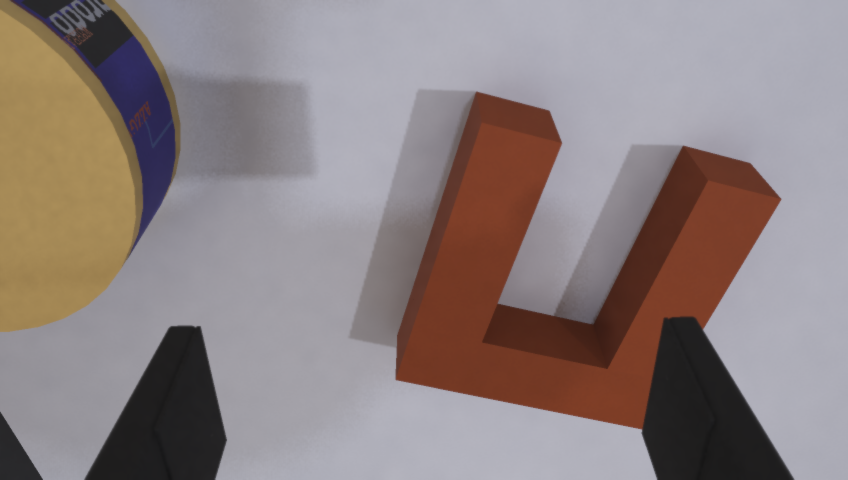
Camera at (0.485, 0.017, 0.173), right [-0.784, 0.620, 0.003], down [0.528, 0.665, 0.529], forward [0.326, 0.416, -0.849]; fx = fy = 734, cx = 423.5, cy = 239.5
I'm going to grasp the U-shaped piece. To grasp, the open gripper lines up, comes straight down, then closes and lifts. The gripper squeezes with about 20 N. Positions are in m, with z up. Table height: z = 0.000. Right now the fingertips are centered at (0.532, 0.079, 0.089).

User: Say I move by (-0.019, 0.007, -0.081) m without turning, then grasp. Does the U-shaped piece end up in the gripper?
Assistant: Yes
